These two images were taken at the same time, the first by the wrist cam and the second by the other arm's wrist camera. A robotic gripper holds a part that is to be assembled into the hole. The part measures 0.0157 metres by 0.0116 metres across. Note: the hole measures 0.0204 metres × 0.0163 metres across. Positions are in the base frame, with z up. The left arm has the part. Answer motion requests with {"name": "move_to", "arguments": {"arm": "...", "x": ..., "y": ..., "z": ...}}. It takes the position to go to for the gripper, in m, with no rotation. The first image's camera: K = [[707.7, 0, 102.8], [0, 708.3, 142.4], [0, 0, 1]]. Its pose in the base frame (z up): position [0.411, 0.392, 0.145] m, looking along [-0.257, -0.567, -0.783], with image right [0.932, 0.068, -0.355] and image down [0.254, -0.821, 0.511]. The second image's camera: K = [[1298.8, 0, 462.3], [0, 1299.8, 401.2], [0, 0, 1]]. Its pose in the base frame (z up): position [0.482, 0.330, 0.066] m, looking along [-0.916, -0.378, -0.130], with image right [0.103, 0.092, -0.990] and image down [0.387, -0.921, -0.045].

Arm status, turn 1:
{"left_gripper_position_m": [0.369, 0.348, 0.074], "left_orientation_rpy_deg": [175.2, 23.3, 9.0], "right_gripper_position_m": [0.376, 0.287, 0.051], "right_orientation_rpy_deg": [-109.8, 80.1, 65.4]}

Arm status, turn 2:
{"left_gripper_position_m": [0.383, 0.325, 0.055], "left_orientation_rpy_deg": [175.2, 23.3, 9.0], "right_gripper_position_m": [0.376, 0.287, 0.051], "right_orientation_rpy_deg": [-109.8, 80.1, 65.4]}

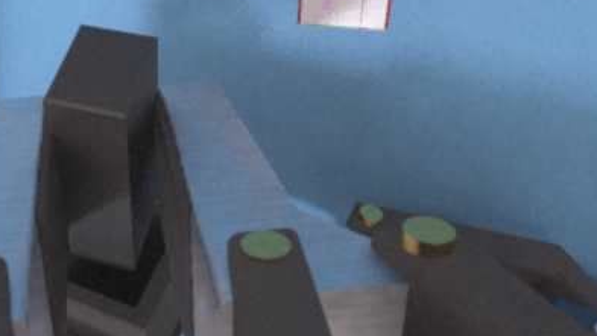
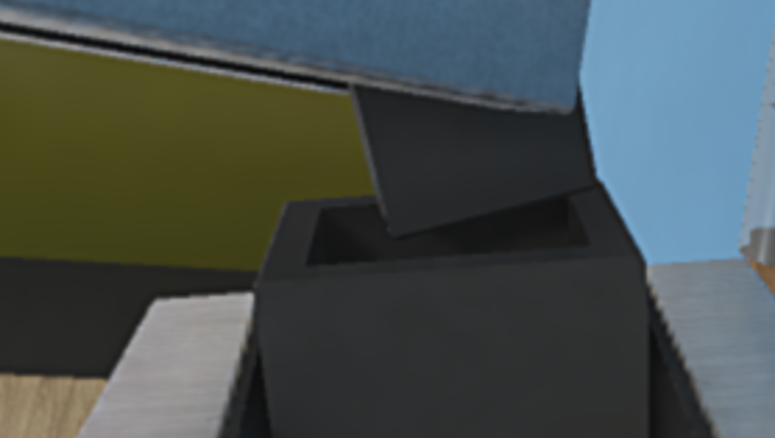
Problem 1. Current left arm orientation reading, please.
[175.2, 23.3, 9.0]
